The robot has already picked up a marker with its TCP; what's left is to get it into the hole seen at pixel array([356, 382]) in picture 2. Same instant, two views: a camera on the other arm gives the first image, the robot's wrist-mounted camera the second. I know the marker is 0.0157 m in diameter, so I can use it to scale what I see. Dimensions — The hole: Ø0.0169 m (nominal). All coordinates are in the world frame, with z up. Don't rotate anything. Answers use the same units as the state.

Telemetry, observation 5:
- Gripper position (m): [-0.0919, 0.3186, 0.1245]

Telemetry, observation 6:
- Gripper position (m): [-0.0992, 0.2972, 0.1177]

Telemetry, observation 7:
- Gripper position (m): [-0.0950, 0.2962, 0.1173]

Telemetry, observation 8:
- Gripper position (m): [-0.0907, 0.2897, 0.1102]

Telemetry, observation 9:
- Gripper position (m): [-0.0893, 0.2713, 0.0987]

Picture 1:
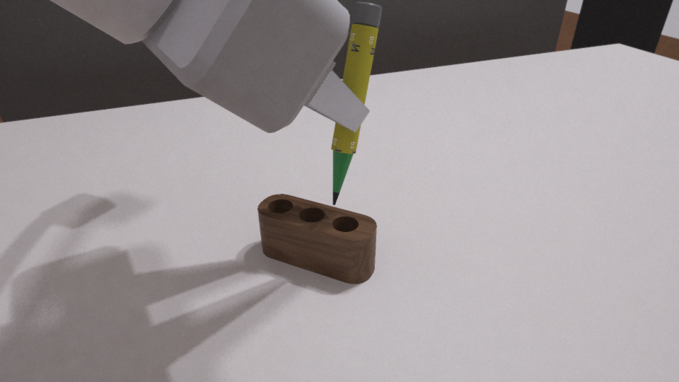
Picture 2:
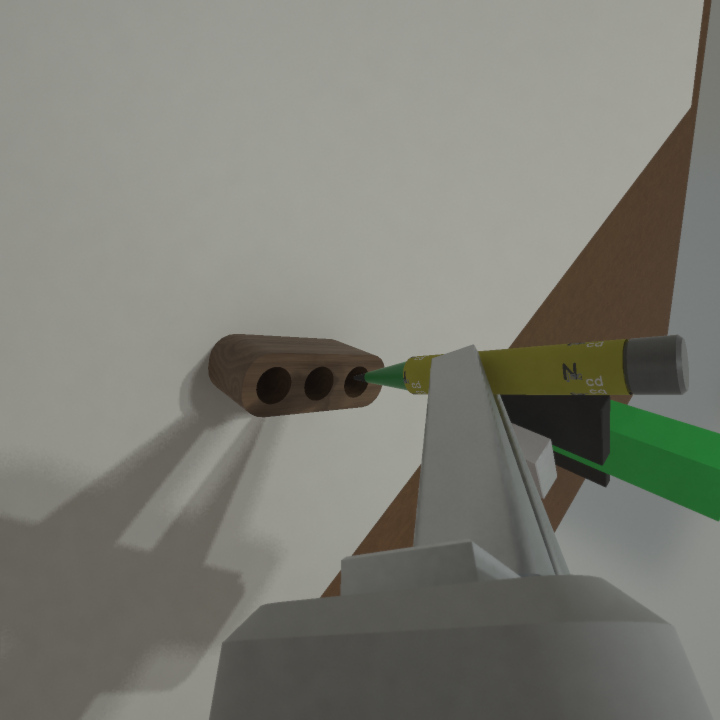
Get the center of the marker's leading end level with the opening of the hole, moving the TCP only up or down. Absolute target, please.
[-0.0893, 0.2713, 0.0901]
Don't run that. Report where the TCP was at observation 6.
[-0.0992, 0.2972, 0.1177]
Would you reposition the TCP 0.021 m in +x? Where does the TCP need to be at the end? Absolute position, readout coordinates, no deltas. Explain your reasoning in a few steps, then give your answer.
Now at [-0.0893, 0.2713, 0.0987]
Move by [0.0210, 0.0000, 0.0000]
x: -0.0893 + 0.0210 = -0.0683
y: 0.2713 + 0.0000 = 0.2713
z: 0.0987 + 0.0000 = 0.0987
Answer: [-0.0683, 0.2713, 0.0987]
